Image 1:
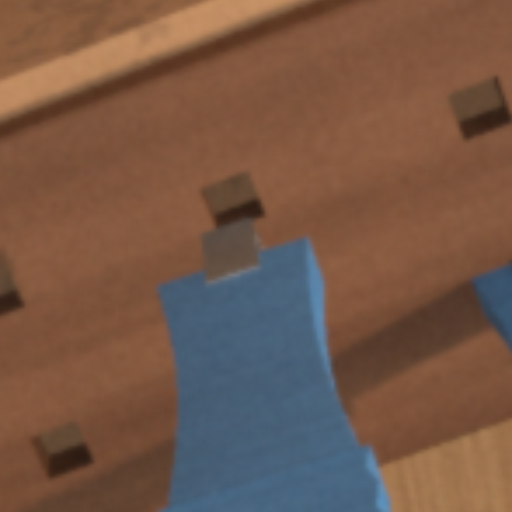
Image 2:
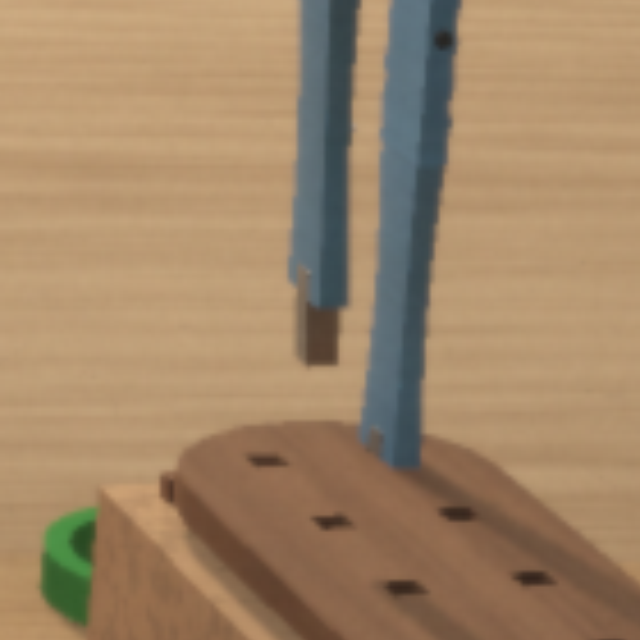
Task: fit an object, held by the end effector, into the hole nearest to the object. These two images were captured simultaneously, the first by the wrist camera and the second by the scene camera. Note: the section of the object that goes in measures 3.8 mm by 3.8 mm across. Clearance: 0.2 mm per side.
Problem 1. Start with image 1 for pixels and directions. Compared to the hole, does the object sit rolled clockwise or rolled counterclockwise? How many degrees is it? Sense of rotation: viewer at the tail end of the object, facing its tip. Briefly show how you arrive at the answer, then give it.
Across its tip, its midline runs from (209,256) to (259,240)
Matched to the hole, that would run from (209,257) to (259,239)
So it's rolled about 2° clockwise
Final answer: Clockwise, 2 degrees

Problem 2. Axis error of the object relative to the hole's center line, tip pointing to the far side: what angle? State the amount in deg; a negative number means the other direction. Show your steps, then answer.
If it were straight, the object would be seen about 21° from end-on
It's seen about 19° from end-on
Its tail end leans 21 - 19 = 2° to the near side, so its tip points to the far side
Final answer: 2

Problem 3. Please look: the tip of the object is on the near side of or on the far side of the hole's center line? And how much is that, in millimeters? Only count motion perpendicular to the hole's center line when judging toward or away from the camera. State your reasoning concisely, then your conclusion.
Image 1: tip at (234,248), hole at (232,202)
Image 2: tip at (316,360), hole at (333,522)
Let g be the gap along the axis, d the offset away from image 1's camera, and s the offset to the right in image 1
s ≈ -0.6 mm
In image 1 it looks 3.3 mm out along the axis: 0.34 g + 0.94 d = 3.3
In image 2 it looks 17.5 mm out along the axis: 0.94 g + 0.08 d + 0.33 s = 17.5
Solving: g = 19.1 mm, d = -3.4 mm
Final answer: Near side, 3.4 mm
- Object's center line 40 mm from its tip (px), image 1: (268,476)
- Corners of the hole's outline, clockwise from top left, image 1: (199,189), (248,170), (266,215), (217,234)
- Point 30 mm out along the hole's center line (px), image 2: (352,264)
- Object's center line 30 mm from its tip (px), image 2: (325,97)
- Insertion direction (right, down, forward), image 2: [-0.08, 0.93, 0.36]
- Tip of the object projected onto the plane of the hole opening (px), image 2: (304,524)
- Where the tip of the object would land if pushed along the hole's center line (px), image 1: (216,164)

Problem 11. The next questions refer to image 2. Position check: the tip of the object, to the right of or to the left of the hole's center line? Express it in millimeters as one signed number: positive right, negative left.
-3.2

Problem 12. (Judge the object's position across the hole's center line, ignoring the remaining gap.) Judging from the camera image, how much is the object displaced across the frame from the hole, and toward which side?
3.2 mm toward the left
